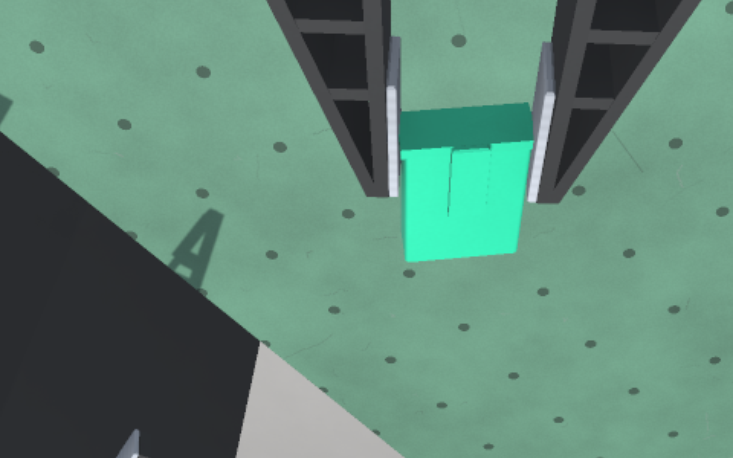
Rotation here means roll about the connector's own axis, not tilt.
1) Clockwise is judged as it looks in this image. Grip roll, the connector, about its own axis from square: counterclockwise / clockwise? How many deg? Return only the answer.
9° counterclockwise
